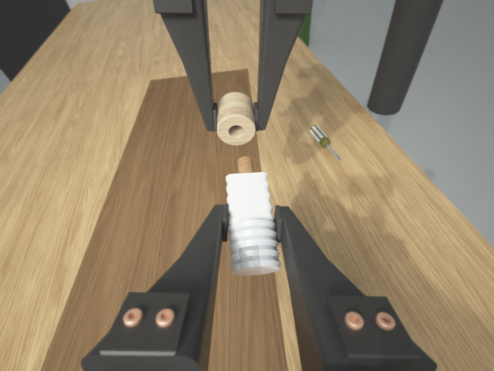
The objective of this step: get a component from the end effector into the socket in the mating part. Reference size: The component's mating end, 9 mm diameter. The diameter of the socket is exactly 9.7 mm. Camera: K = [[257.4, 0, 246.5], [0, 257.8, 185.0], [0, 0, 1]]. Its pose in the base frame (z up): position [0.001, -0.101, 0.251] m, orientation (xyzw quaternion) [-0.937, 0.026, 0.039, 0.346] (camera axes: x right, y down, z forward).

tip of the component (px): (245, 160)
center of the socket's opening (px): (236, 131)
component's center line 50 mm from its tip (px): (253, 244)
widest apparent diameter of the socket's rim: 16 px
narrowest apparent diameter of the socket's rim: 12 px
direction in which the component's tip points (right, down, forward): [-0.08, -0.88, 0.47]

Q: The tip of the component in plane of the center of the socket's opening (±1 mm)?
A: no
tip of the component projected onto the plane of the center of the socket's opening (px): (243, 137)
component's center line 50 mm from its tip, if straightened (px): (249, 239)

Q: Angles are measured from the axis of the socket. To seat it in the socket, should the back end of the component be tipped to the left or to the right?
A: left

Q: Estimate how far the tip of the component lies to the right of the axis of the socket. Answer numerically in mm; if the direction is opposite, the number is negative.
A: 4.6

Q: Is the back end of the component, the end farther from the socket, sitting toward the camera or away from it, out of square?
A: Away from it

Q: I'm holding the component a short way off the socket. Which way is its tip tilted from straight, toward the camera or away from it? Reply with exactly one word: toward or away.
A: toward

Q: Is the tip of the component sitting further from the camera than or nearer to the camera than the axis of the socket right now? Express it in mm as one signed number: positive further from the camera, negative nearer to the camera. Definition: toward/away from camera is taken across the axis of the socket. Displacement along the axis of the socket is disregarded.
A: 5.3

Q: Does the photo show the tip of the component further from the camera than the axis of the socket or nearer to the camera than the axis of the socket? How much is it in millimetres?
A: further, 5.3 mm

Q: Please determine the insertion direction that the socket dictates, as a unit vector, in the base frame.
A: [-0.02, 1.00, 0.06]

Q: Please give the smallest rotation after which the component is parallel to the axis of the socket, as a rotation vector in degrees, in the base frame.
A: [-9, 0, -1]

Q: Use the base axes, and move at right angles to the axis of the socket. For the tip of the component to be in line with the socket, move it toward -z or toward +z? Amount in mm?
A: +z, 5.6 mm
